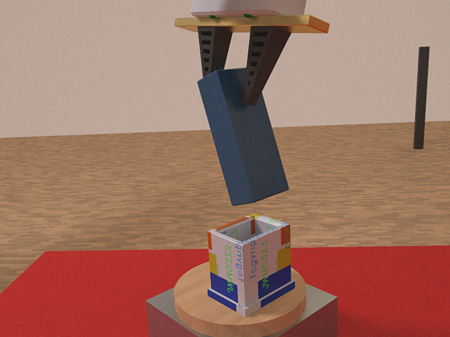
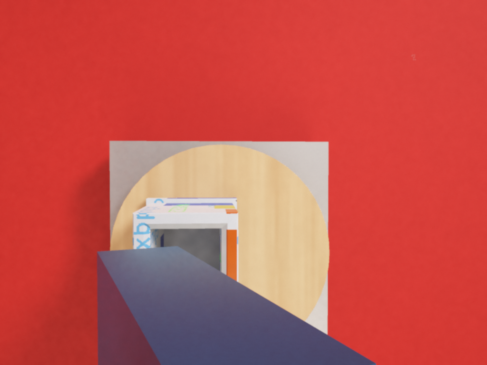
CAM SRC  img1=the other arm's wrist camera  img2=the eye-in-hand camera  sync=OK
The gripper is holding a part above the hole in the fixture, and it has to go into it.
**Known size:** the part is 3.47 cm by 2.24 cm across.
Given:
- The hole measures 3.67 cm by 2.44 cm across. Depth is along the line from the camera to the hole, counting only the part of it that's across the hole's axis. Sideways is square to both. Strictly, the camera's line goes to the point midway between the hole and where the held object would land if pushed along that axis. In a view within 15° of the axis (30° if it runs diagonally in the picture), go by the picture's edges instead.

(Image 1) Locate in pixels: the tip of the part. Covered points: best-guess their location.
[261, 198]
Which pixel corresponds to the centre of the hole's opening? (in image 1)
[249, 227]
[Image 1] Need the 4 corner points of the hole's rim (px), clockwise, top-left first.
[218, 230], [254, 216], [279, 224], [242, 240]
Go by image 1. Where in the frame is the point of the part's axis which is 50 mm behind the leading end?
[241, 127]
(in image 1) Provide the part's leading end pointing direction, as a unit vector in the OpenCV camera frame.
[0.27, 0.96, 0.00]
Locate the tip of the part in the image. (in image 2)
[138, 309]
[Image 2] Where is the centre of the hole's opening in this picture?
[185, 283]
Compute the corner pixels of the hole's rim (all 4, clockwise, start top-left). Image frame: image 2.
[149, 229], [221, 229], [221, 335], [150, 337]
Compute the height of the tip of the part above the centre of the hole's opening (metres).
0.0245 m
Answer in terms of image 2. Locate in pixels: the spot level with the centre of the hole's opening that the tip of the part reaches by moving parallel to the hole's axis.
[150, 286]
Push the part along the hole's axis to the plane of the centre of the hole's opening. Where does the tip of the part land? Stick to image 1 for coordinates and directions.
[262, 231]
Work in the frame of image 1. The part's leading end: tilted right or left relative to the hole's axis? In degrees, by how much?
Right, 13.6°
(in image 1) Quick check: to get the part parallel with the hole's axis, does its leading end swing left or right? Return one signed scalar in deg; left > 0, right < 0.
13.6
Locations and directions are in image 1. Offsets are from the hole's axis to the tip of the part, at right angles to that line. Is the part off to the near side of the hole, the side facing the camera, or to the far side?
near
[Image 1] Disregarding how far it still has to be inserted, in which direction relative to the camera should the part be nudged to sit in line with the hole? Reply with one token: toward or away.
away
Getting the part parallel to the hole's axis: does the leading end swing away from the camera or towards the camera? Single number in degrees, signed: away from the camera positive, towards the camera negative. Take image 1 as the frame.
13.8
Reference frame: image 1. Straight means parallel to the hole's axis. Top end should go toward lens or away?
toward
